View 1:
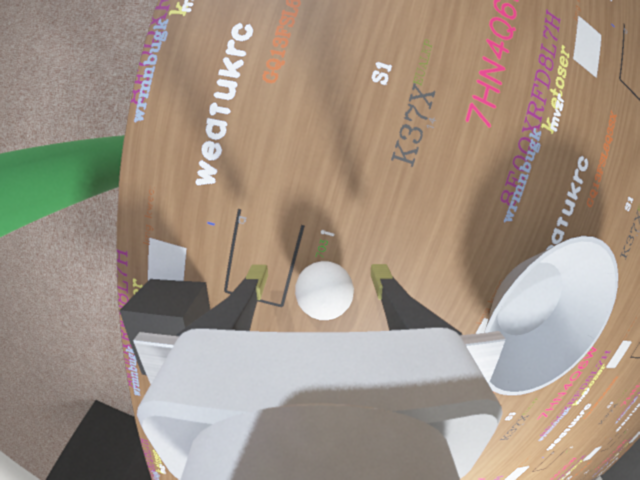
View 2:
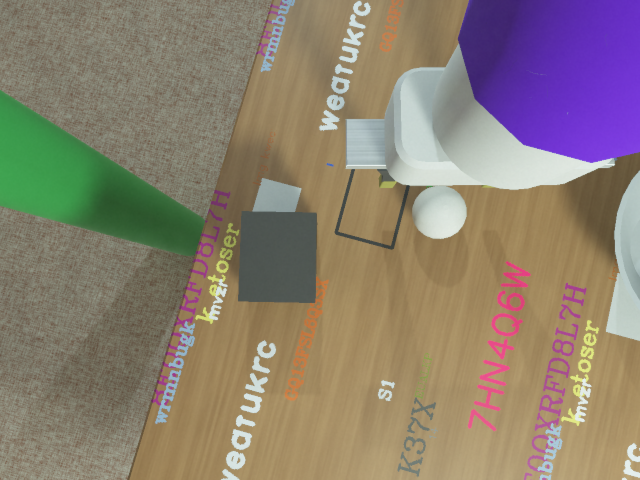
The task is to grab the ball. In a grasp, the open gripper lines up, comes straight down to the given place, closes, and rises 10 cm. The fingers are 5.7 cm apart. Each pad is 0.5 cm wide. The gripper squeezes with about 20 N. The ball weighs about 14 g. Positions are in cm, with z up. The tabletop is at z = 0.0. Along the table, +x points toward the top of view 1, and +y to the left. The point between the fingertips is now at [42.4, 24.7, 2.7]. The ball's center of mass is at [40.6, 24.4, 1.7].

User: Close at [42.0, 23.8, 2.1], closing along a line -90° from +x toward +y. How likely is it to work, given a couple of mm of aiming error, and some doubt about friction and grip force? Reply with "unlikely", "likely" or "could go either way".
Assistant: unlikely
